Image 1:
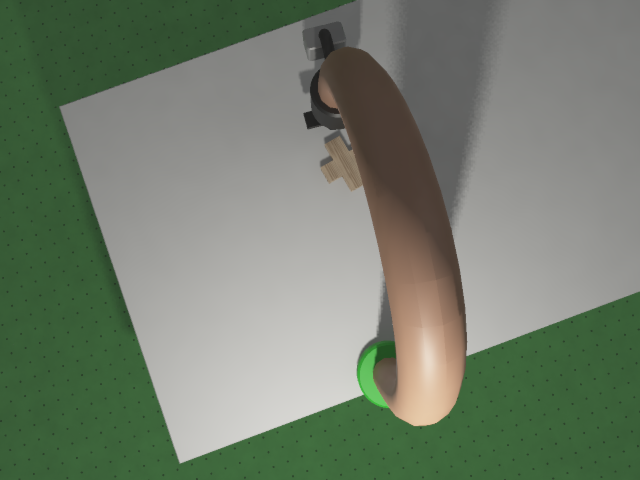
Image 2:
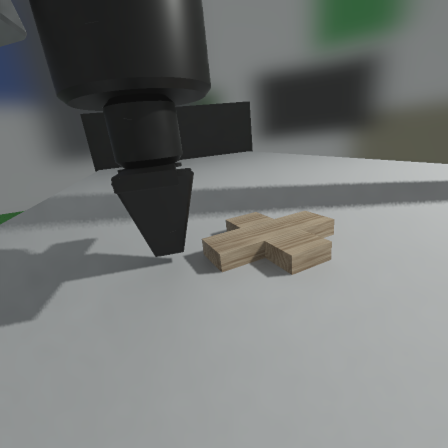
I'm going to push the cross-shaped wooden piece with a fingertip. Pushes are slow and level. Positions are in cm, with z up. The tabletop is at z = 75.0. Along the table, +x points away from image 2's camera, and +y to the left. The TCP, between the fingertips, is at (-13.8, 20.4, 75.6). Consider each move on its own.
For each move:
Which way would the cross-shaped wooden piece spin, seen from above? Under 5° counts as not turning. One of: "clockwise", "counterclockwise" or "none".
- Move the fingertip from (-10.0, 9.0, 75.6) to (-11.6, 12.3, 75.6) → none
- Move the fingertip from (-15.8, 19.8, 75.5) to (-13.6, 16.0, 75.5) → none
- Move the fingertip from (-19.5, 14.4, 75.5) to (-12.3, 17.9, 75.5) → clockwise
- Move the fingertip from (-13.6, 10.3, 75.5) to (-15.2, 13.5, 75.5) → clockwise
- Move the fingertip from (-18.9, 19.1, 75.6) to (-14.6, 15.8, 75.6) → clockwise
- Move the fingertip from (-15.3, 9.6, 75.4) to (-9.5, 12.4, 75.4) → counterclockwise
